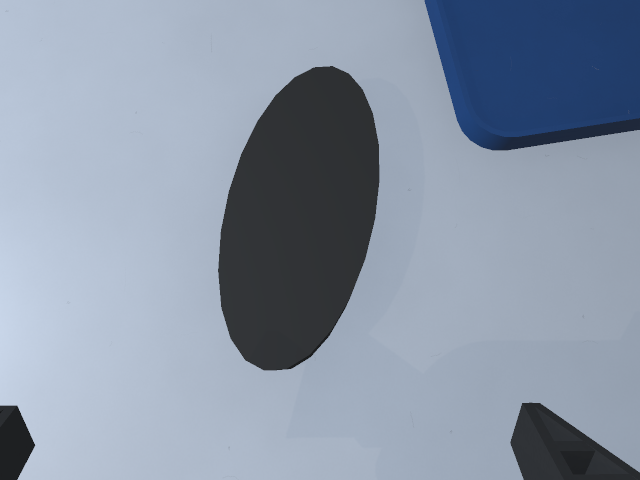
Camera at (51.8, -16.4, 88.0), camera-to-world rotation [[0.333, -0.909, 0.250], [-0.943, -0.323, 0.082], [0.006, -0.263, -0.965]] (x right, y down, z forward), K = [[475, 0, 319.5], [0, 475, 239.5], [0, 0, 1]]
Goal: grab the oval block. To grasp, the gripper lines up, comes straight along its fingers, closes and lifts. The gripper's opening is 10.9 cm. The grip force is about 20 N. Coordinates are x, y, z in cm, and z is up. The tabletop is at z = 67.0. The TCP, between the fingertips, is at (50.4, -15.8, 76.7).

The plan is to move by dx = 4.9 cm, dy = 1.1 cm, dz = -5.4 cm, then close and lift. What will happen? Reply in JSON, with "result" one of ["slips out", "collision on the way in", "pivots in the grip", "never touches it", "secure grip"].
{"result": "never touches it"}

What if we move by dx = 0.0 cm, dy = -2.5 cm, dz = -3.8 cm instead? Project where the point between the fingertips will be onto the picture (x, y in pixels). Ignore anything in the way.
(364, 441)

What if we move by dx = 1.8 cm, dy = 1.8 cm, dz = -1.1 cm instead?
(235, 324)

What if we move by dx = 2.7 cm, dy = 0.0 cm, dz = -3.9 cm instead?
(313, 325)

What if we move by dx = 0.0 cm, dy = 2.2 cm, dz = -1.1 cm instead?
(192, 387)

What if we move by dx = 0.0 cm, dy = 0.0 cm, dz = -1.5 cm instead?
(277, 418)
